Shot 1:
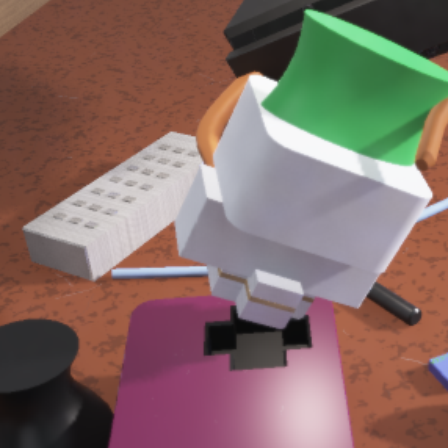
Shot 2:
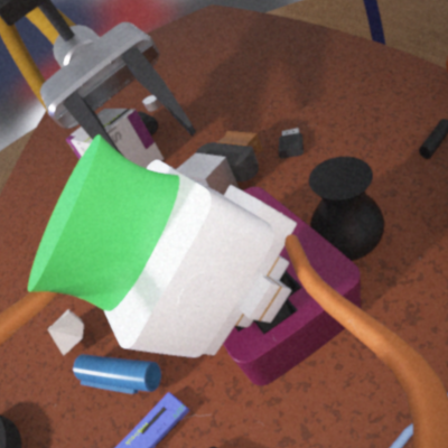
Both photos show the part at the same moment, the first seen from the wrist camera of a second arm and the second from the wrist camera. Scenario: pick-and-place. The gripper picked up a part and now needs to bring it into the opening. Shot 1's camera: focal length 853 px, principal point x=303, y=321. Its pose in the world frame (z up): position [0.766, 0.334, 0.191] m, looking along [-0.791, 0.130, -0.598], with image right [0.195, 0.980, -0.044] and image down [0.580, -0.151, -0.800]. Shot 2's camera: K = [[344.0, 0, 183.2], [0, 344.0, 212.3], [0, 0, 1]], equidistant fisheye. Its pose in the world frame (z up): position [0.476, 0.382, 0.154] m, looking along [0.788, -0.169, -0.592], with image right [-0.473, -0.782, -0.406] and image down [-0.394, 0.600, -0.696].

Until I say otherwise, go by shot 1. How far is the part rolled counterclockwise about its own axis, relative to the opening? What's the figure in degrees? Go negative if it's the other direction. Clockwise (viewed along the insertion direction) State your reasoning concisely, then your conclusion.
Across its tip, its midline runs from x=209, y=281 to x=294, y=305
Matched to the opening, that would run from x=209, y=277 to x=295, y=309
So it's rolled about 8° counterclockwise
Final answer: 8

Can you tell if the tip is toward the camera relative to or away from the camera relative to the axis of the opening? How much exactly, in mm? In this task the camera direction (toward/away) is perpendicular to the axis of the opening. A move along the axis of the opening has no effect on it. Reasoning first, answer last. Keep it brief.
Shot 1: tip at x=253, y=293, opening at x=257, y=334
Shot 2: tip at x=258, y=286, opening at x=260, y=297
Let g be the gap along the axis, d the offset away from shot 1's camera, and s the offset to the right in shot 1
s ≈ -0.1 mm
In shot 1 it looks 12.5 mm out along the axis: 0.79 g + 0.61 d = 12.5
In shot 2 it looks 4.1 mm out along the axis: 0.58 g - 0.79 d - 0.19 s = 4.1
Solving: g = 12.6 mm, d = 4.1 mm
Final answer: Away, 4.1 mm

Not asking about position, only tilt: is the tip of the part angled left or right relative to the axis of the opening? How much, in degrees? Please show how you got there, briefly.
Tip at x=253, y=293
50 mm back along its center line: x=328, y=155
If it were straight, that would be at x=238, y=140
The difference has a component of 89.6 px right
At about 3.7 px/mm, that's 89.6 / 3.7 = 24.2 mm
Its tail end leans asin(24.2 / 50) = 29° that way, so its tip points left
Final answer: Left, 29°
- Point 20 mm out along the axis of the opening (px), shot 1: x=252, y=280
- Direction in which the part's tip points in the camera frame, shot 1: [-0.44, 0.74, 0.50]
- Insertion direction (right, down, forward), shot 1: [0.04, 0.80, 0.60]
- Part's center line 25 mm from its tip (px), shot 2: x=214, y=272
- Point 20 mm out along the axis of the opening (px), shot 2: x=248, y=270
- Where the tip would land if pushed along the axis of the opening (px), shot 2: x=266, y=302
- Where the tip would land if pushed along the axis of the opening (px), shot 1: x=256, y=327
